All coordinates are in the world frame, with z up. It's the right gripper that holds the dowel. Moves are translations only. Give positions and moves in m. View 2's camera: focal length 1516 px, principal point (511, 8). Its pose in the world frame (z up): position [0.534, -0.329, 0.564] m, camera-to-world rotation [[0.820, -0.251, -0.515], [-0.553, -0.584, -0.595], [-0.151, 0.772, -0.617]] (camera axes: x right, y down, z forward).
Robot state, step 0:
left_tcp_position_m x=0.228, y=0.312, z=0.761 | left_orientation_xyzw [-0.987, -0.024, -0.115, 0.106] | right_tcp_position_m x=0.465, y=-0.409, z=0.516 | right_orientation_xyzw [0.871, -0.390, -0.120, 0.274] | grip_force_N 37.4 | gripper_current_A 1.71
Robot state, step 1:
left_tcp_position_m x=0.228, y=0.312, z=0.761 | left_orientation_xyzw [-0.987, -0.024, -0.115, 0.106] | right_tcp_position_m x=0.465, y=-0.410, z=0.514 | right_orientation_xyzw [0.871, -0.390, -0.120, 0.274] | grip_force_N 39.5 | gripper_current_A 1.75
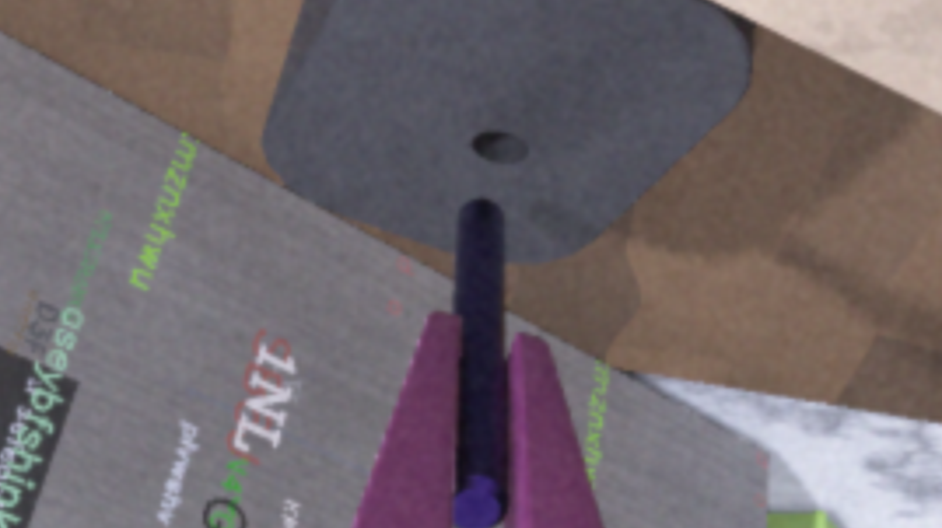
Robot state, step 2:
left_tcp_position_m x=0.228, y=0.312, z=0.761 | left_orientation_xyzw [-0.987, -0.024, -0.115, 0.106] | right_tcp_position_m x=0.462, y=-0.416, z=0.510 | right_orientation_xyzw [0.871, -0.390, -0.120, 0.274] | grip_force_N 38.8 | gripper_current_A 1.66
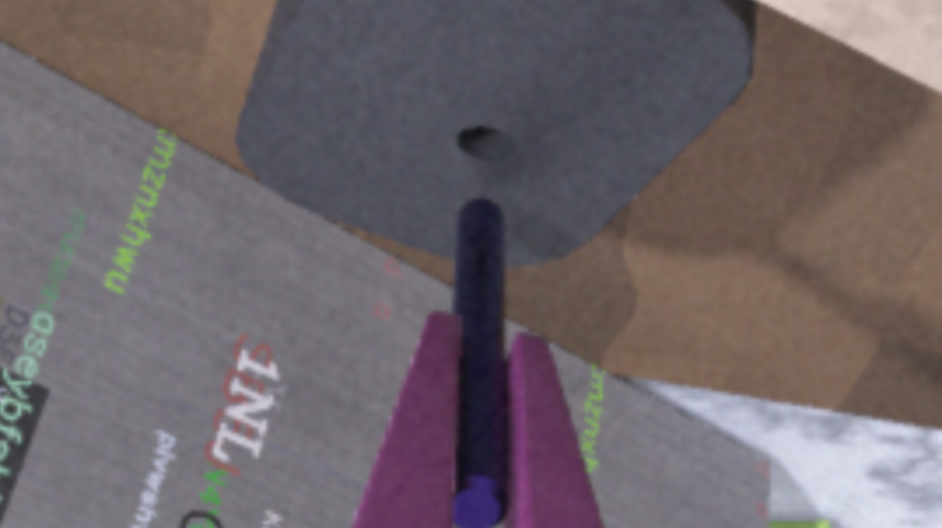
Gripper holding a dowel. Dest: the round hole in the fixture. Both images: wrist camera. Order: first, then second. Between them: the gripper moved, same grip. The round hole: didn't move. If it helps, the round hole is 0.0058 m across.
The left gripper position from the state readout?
x=0.228, y=0.312, z=0.761
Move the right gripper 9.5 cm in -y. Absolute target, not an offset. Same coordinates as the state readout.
x=0.462, y=-0.511, z=0.510
